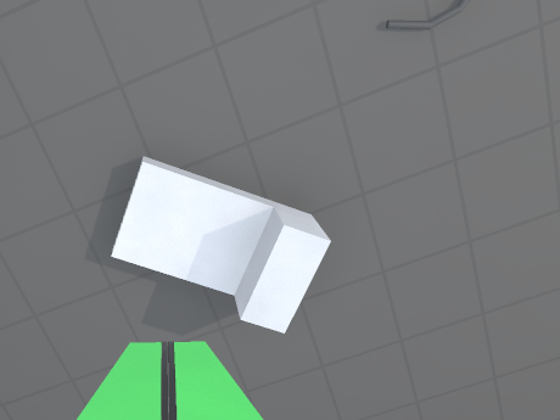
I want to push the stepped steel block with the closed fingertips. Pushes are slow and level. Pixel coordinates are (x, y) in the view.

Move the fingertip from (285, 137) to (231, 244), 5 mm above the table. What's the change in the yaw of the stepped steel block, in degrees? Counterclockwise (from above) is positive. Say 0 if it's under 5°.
0
